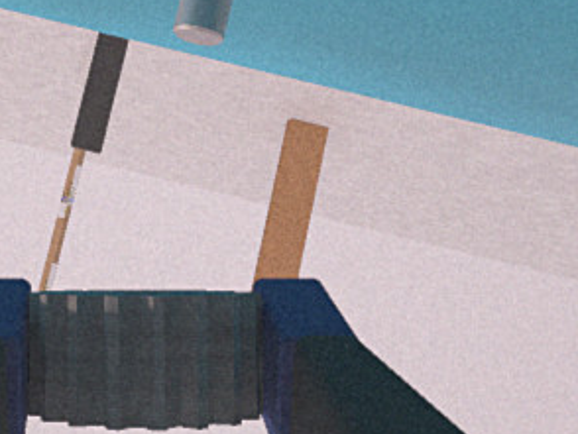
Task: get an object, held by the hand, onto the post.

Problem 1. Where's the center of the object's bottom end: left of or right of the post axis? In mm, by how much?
right, 1 mm

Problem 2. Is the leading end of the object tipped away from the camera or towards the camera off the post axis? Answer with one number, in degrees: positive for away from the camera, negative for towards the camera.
-4.0

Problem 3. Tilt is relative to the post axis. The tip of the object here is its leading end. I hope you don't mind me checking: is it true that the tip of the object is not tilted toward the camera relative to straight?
No

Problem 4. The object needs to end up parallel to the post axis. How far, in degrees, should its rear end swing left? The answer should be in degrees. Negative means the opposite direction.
13.6

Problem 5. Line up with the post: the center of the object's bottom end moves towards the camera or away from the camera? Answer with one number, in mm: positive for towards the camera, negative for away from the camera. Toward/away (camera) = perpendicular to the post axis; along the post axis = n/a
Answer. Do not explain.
1

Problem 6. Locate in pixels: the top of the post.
(197, 37)

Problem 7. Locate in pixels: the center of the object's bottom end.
(143, 292)

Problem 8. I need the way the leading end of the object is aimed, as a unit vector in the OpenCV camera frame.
[0.00, -0.99, 0.12]

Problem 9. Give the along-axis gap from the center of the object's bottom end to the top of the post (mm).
37 mm

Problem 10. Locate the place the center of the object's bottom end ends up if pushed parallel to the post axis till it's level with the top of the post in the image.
(202, 39)

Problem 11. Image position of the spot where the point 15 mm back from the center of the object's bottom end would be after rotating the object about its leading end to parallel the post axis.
(118, 402)
